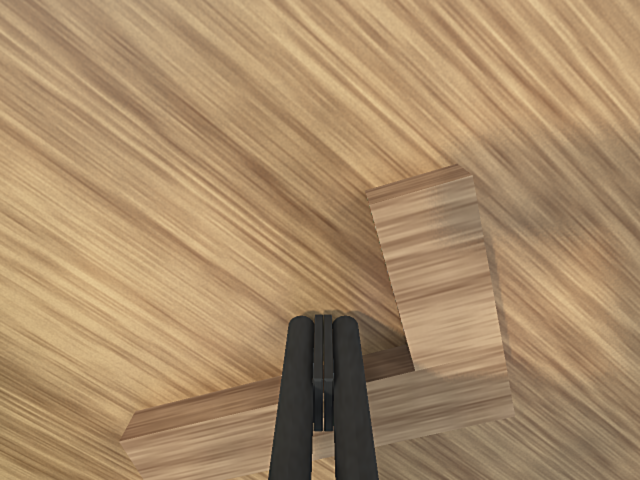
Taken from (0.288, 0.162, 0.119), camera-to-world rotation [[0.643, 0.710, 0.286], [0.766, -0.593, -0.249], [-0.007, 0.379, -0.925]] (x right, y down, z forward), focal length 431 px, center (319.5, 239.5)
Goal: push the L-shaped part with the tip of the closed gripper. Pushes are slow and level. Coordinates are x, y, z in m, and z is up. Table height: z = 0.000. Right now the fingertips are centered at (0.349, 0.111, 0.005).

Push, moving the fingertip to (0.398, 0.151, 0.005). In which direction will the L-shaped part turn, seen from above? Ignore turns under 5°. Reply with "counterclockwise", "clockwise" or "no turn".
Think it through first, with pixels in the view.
The push goes from (323, 336) to (515, 366).
In the view, it goes mostly right.
The center of mass is at (346, 374).
The push's line passes above the center of mass.
Pushing right, above the center of mass, turns it clockwise.
Answer: clockwise
